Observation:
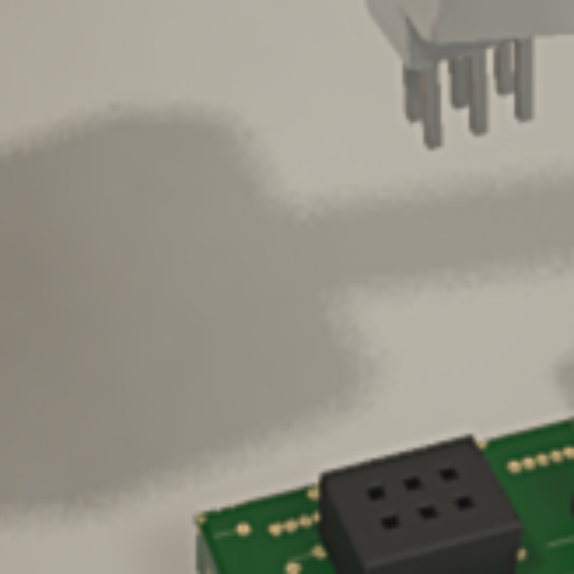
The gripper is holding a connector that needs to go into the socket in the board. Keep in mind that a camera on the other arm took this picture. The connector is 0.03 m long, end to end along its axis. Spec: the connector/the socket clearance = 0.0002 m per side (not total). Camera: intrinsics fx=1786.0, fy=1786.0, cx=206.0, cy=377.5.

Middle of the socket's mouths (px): (420, 496)
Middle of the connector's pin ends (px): (469, 117)
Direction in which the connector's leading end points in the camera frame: [0.13, 0.70, 0.70]
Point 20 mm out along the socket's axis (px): (437, 339)
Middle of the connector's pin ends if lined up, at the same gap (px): (460, 122)
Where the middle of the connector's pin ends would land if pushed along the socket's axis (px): (427, 491)
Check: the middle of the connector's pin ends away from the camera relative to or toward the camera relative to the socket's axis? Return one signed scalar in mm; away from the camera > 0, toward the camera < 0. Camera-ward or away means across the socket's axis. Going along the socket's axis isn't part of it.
0.6
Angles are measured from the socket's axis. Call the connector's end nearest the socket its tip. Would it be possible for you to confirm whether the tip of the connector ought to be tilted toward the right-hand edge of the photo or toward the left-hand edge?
It ought to be tilted toward the left-hand edge.
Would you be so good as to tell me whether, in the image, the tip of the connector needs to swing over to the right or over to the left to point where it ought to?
It needs to swing 6° over to the left.
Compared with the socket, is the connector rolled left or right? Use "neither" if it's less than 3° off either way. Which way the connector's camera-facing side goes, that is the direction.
neither
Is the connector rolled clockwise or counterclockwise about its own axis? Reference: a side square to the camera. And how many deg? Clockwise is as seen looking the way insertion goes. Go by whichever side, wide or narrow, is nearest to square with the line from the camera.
22° counterclockwise
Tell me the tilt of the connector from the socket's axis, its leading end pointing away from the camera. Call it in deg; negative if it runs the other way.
-1
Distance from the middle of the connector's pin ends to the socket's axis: 0.9 mm
